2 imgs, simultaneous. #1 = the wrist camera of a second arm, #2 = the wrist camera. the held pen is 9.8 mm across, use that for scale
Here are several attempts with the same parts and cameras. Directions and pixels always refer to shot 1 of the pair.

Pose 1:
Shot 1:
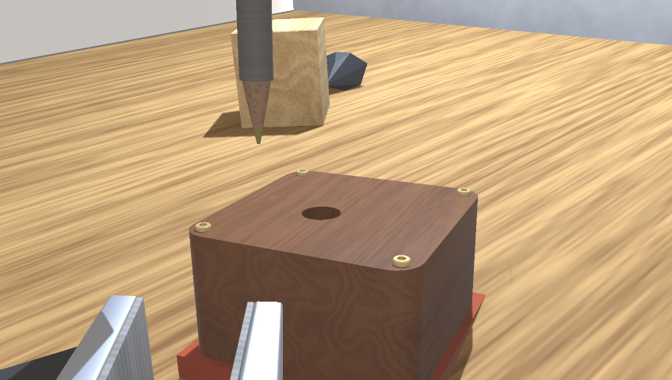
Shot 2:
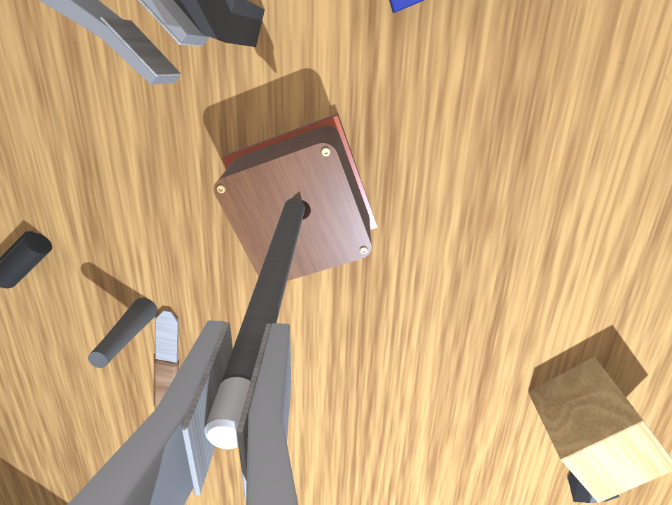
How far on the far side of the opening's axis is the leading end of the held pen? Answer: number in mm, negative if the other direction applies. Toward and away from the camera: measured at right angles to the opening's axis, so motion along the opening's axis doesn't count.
-11.1
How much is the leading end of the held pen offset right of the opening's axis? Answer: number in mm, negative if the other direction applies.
-18.5
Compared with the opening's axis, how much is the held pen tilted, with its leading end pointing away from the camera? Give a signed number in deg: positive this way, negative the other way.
0
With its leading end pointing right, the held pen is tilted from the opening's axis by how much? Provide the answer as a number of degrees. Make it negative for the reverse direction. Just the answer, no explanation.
-1
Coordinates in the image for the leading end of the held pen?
[258, 143]
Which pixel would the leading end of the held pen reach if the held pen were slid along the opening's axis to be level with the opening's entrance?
[262, 227]
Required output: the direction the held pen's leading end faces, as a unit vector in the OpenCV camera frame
[0.00, 0.95, 0.30]

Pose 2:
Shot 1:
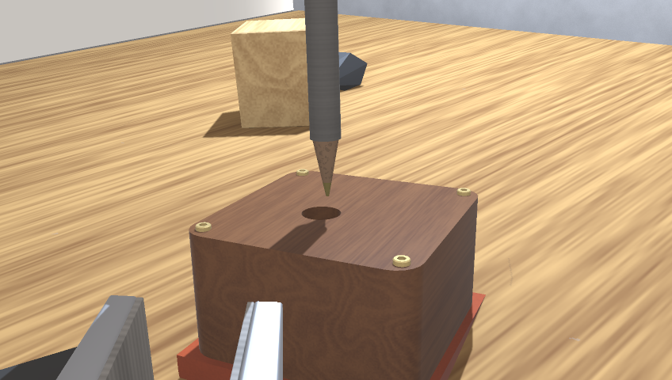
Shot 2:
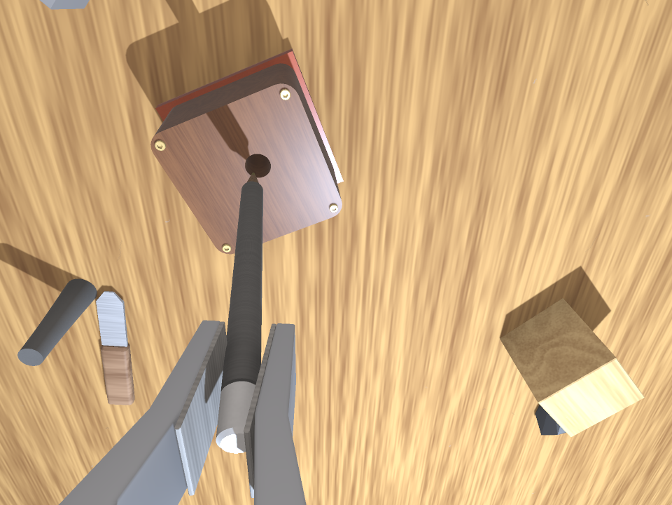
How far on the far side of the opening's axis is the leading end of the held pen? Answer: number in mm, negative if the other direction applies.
-0.8
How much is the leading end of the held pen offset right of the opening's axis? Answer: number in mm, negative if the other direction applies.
2.2
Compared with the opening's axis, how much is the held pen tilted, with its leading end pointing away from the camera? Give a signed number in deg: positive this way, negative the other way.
-1
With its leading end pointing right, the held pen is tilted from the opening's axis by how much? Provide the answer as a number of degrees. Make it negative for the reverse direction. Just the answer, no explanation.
1
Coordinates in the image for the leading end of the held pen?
[327, 195]
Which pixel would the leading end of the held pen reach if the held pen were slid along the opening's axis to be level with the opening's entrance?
[327, 213]
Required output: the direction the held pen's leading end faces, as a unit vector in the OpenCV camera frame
[0.03, 0.96, 0.29]
